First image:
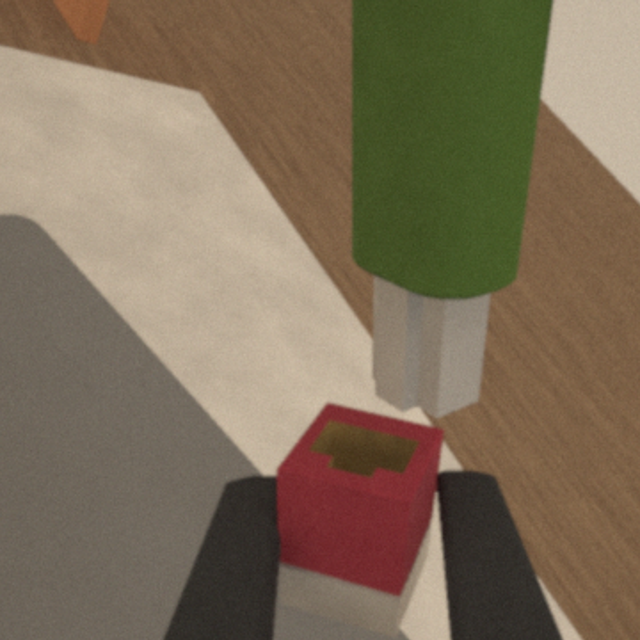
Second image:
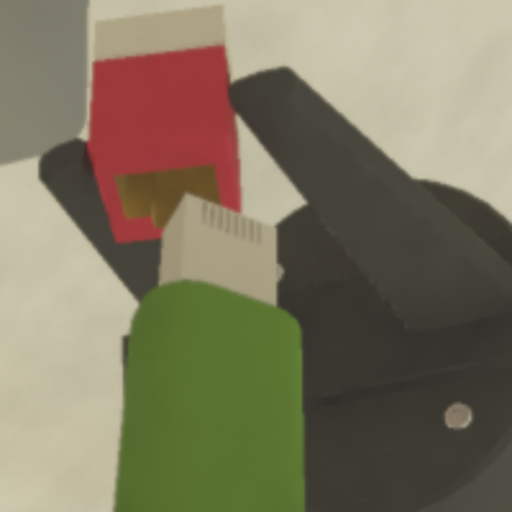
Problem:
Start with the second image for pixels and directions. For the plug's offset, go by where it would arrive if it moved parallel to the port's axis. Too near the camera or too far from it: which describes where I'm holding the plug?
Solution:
Too near the camera.
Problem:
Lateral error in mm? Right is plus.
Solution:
6 mm
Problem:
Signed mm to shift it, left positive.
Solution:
6 mm
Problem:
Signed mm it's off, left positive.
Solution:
-6 mm
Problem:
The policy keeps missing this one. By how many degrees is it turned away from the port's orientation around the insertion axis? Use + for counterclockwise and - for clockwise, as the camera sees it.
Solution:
-33°
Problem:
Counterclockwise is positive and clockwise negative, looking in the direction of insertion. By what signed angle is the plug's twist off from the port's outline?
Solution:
-33°
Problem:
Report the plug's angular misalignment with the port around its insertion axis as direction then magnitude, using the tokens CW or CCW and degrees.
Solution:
CW 33
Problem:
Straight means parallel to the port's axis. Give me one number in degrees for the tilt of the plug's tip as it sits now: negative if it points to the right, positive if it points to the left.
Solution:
-3°
